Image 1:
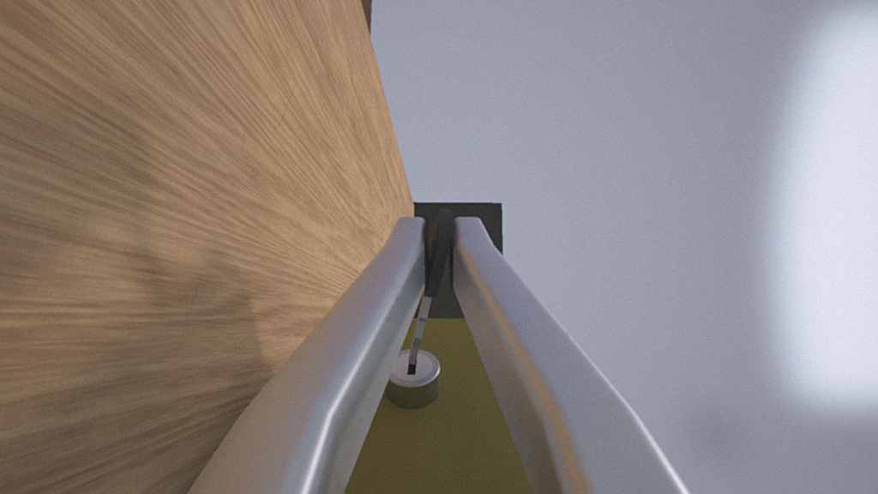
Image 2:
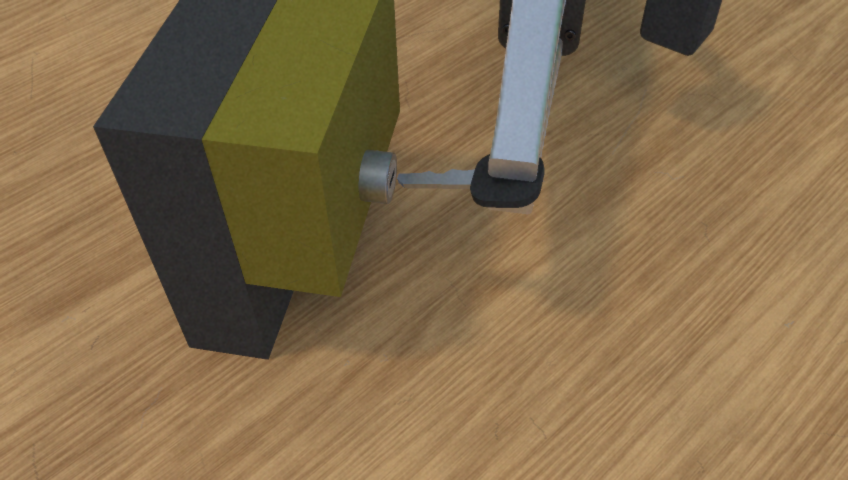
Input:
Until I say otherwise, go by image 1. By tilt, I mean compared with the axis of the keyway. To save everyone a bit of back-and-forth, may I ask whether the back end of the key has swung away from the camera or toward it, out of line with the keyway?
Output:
Away

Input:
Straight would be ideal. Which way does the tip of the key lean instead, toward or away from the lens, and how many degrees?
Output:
Toward the lens, 3°

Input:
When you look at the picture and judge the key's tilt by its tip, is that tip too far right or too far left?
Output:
The tip is too far left.

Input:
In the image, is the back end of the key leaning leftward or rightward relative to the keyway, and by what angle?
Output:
Rightward, 13°
